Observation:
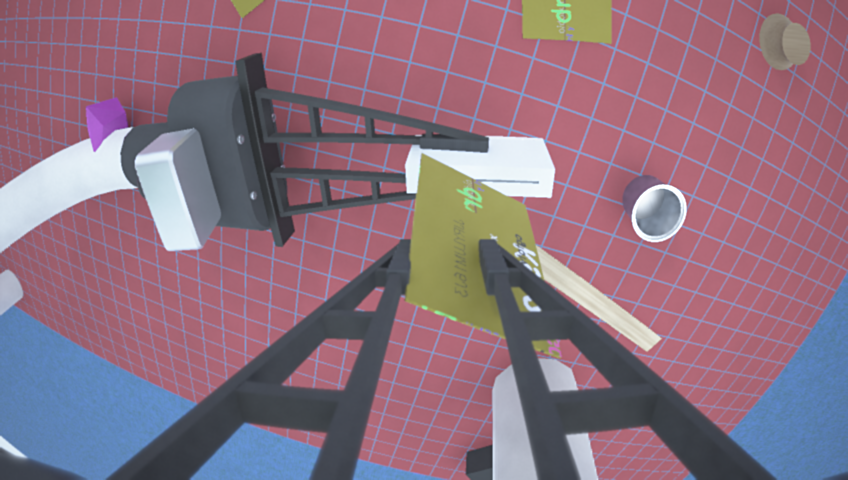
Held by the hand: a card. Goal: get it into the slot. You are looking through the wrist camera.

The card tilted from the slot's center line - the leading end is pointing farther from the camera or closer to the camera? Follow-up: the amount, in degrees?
4° closer
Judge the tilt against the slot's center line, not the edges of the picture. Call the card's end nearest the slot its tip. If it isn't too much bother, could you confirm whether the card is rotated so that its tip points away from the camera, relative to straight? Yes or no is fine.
No
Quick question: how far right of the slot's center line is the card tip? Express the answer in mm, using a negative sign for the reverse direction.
-2.1
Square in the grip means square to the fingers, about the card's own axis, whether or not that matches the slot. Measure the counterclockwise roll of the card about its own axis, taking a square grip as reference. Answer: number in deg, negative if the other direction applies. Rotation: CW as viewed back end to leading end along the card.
-30
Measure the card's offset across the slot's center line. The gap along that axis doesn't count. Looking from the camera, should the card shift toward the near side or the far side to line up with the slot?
Far side
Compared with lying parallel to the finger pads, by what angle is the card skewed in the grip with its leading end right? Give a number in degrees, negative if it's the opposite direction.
0
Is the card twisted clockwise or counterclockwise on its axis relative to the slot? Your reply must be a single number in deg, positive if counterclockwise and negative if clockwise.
-30
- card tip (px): [475, 180]
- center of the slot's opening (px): [480, 180]
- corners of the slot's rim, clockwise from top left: [422, 177], [537, 181], [536, 184], [422, 180]
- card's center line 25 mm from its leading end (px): [478, 211]
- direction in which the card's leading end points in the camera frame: [0.04, -0.62, 0.79]
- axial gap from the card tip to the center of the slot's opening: 5.3 mm
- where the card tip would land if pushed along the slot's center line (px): [475, 174]
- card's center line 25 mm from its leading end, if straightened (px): [475, 208]
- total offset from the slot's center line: 3.6 mm
